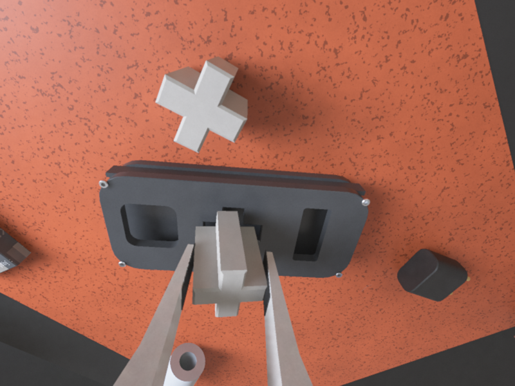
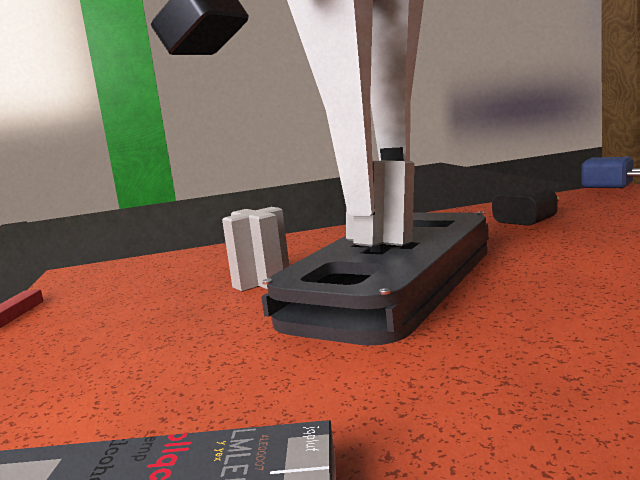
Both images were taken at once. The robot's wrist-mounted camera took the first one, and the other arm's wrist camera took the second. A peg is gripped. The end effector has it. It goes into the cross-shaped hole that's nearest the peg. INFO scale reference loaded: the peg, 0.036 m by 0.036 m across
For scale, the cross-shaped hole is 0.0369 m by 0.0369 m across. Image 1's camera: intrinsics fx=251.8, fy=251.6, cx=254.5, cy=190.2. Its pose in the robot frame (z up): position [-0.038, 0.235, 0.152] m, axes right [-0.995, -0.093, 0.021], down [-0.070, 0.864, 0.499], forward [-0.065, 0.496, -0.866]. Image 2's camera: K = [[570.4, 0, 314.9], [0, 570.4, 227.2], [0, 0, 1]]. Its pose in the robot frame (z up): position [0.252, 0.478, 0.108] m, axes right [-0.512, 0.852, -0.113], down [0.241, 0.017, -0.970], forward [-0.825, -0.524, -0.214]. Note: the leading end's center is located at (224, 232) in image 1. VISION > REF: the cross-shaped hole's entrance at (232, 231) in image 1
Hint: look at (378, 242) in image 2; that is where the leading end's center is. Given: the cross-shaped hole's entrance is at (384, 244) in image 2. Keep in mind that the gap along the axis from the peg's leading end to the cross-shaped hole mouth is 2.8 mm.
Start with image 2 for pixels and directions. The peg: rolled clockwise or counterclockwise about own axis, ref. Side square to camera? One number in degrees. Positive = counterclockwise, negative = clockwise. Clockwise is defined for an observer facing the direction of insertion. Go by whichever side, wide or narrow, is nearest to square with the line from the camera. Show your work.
Across its leading end, its midline runs from (352, 239) to (405, 244)
Square to the camera, that would run from (348, 241) to (408, 242)
So it's rolled about 28° clockwise
Answer: -28
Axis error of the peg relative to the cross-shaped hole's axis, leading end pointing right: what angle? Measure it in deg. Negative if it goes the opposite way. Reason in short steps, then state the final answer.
Leading end at (378, 242)
30 mm back along its center line: (379, 189)
If it were straight, that would be at (373, 189)
The difference has a component of 6.0 px right
At about 1.8 px/mm, that's 6.0 / 1.8 = 3.3 mm
Its rear end leans asin(3.3 / 30) = 6° that way, so its leading end points left
Answer: -6
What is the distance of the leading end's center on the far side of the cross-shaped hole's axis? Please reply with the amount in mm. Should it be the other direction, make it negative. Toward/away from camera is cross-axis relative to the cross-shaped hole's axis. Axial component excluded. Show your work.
Image 2: leading end at (378, 242), cross-shaped hole at (384, 244)
Image 1: leading end at (224, 232), cross-shaped hole at (232, 231)
Let g be the gap along the axis, d the offset away from image 2's camera, and s the offset to the right in image 2
s ≈ -3.5 mm
In image 2 it looks 1.8 mm out along the axis: 0.97 g + 0.25 d = 1.8
In image 1 it looks -4.9 mm across the axis (right is positive): 0.89 d + 0.45 s = -4.9
Solving: g = 2.8 mm, d = -3.7 mm
Answer: -3.7
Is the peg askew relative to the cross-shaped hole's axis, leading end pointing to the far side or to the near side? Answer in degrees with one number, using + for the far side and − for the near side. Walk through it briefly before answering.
If it were straight, the peg would be seen about 76° from end-on
It's seen about 82° from end-on
Its rear end leans 82 - 76 = 6° to the far side, so its leading end points to the near side
Answer: -6
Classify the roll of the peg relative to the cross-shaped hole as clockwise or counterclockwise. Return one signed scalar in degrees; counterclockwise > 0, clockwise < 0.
-3
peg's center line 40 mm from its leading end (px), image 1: (229, 286)
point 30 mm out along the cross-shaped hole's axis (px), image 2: (380, 193)
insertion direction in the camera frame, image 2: [0.11, 0.97, 0.21]
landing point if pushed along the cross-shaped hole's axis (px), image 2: (378, 246)
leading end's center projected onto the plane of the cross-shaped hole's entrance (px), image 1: (225, 229)
